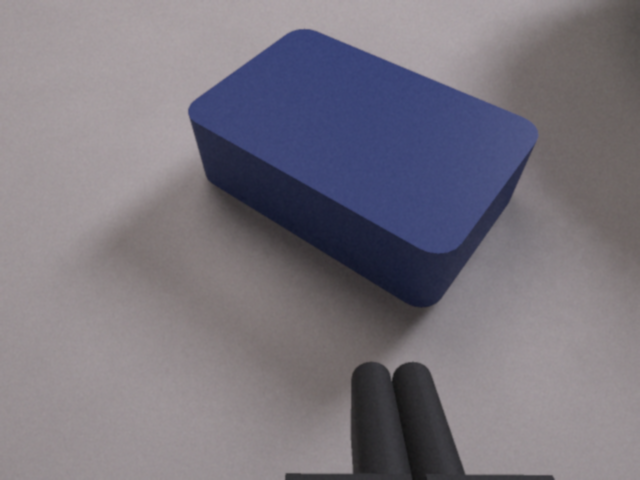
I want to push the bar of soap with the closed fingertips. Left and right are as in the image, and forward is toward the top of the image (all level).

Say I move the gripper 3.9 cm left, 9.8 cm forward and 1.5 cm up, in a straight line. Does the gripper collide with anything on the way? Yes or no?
Yes
